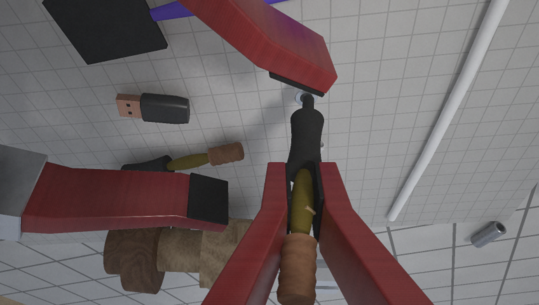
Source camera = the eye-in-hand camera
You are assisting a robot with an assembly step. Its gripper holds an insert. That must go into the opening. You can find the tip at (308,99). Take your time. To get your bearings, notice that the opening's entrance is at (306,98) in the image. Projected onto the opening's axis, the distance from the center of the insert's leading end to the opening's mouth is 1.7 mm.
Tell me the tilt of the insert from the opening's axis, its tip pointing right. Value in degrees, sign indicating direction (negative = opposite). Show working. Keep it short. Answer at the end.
Tip at (308,99)
50 mm back along its center line: (303,186)
If it were straight, that would be at (318,192)
The difference has a component of 14.3 px left
At about 2.83 px/mm, that's 14.3 / 2.83 = 5.1 mm
Its tail end leans asin(5.1 / 50) = 6° that way, so its tip points right
=> 6
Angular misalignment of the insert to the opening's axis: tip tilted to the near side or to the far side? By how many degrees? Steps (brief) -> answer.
If it were straight, the insert would be seen about 41° from end-on
It's seen about 38° from end-on
Its tail end leans 41 - 38 = 3° to the near side, so its tip points to the far side
=> far side, 3°
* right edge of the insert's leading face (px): (314,98)
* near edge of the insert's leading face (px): (308,94)
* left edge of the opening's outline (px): (299,98)
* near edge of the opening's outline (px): (305,93)
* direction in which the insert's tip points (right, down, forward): [0.11, -0.73, 0.68]
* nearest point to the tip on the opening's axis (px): (306,100)
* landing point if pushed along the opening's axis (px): (308,96)
